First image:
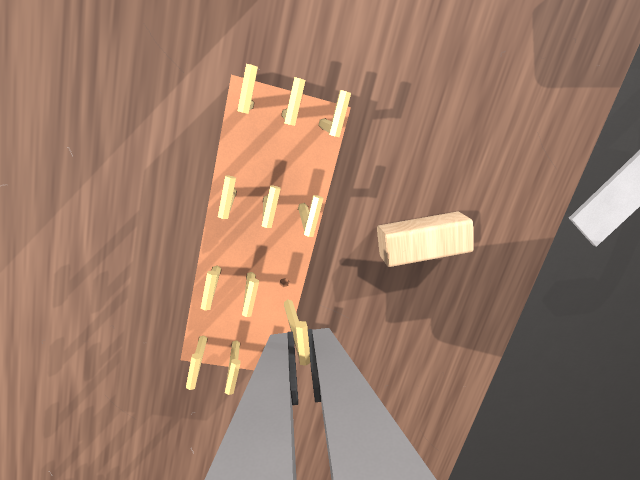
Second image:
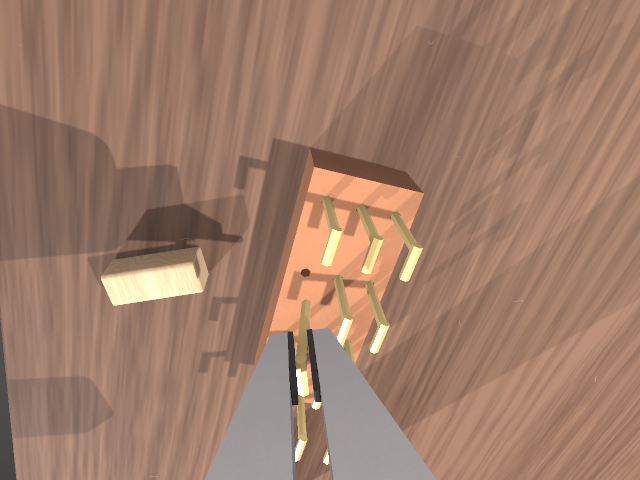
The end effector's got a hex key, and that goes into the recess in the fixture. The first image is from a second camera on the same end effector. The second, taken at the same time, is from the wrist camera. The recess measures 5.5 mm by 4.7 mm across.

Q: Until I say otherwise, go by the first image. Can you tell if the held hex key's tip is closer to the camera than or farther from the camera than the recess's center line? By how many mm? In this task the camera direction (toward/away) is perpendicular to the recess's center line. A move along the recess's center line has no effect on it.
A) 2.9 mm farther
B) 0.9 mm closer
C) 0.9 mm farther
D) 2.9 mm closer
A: B
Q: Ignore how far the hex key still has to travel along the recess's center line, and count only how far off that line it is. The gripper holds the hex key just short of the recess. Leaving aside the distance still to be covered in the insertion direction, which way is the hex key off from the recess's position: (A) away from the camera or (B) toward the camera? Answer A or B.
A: B
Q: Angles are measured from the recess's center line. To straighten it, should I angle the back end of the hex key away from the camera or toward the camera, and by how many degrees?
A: Toward the camera, 2 degrees
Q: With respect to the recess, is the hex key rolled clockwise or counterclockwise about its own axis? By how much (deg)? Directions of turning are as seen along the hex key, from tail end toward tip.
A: Can't tell exactly from this view: probably between 10° counterclockwise and 39° counterclockwise. I'd look again from closer, or from another side.
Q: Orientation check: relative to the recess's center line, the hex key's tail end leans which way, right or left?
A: right
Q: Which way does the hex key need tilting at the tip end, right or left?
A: Right
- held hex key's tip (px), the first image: [288, 303]
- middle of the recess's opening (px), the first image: [284, 282]
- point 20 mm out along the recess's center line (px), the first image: [285, 300]
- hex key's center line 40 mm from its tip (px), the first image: [304, 356]
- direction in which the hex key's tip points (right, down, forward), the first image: [-0.22, -0.35, 0.91]
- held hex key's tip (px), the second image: [306, 303]
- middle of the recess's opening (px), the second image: [305, 272]
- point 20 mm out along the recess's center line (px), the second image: [307, 295]
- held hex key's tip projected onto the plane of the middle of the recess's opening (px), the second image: [303, 274]
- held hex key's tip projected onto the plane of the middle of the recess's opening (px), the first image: [286, 280]
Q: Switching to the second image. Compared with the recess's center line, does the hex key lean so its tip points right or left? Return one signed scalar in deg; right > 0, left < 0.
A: +6
